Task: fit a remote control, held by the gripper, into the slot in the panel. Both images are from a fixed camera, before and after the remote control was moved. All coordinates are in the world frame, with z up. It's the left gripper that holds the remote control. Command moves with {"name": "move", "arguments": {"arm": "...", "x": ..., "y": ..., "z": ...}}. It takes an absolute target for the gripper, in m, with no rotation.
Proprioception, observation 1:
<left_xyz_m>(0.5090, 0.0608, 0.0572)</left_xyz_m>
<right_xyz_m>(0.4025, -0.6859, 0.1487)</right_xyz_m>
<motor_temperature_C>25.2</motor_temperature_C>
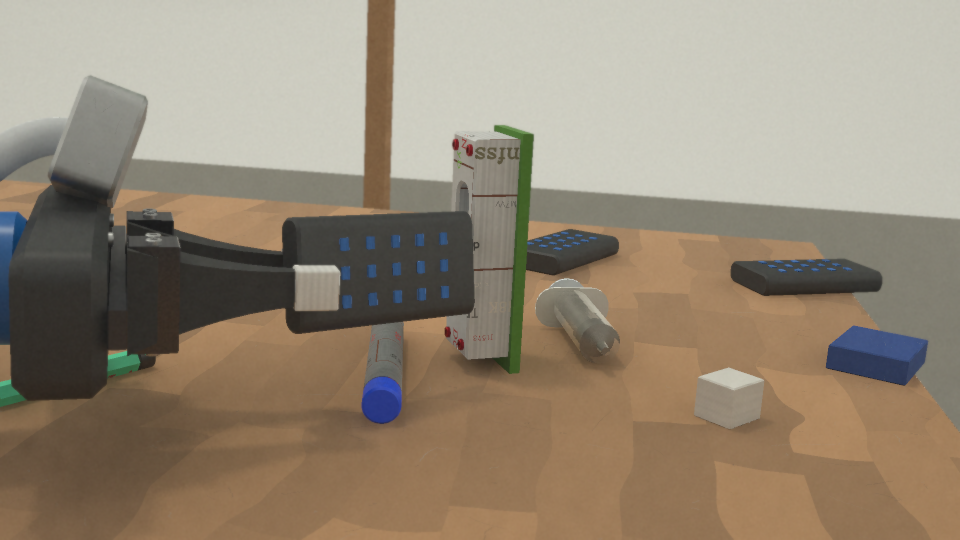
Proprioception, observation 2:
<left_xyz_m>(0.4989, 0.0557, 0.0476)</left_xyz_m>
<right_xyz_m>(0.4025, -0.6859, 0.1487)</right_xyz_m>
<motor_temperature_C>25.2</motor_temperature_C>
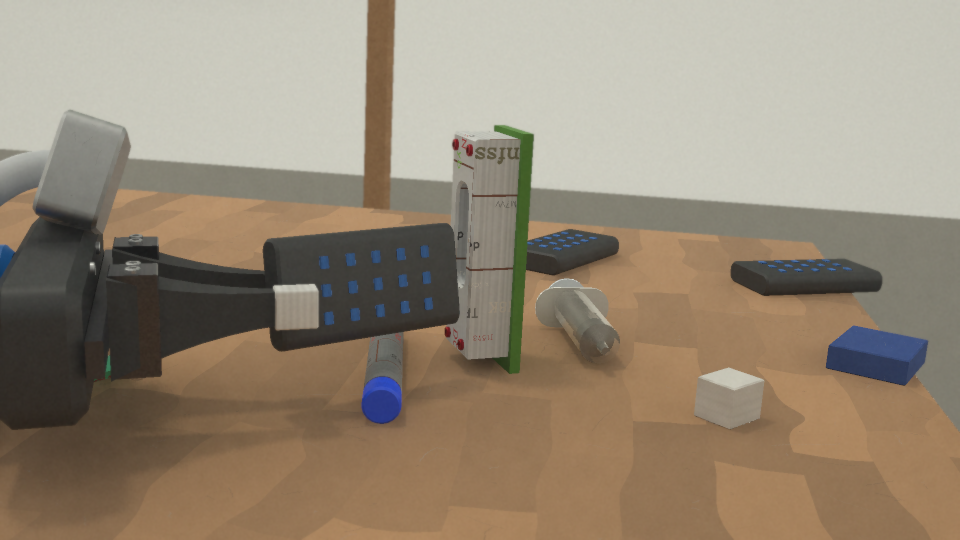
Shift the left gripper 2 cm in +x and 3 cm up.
{"name": "move", "arguments": {"arm": "left", "x": 0.5189, "y": 0.0557, "z": 0.0776}}
